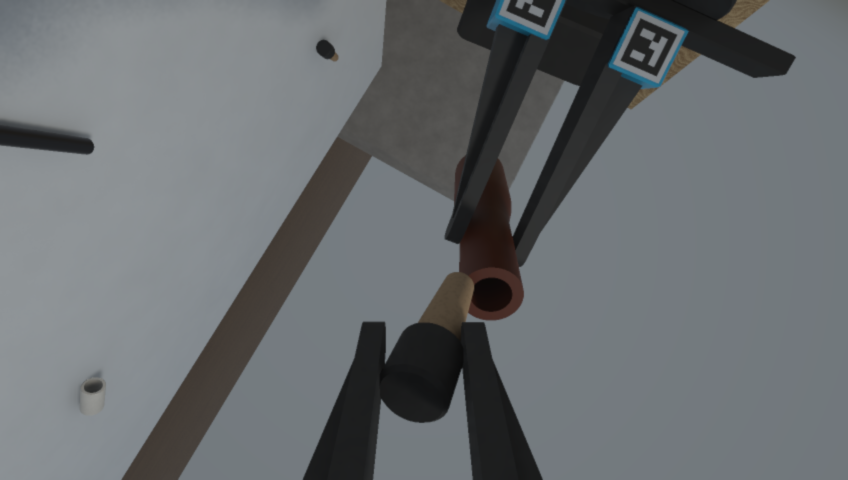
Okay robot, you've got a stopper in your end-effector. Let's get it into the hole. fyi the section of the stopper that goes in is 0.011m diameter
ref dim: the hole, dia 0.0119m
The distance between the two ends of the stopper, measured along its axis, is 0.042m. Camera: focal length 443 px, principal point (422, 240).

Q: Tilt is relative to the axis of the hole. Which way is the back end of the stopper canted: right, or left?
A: It's canted left.

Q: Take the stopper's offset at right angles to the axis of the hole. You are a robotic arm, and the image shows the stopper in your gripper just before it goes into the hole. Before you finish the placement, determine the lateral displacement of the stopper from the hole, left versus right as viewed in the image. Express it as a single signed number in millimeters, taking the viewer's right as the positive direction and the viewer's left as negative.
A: -9 mm

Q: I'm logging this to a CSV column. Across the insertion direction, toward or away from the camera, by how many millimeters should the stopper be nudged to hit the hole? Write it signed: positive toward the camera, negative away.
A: -5

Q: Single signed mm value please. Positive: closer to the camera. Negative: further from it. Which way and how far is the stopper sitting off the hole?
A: 5

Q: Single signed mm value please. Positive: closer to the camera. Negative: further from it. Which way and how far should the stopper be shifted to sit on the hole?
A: -5

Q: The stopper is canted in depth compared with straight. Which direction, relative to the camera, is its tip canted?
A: Away from the camera
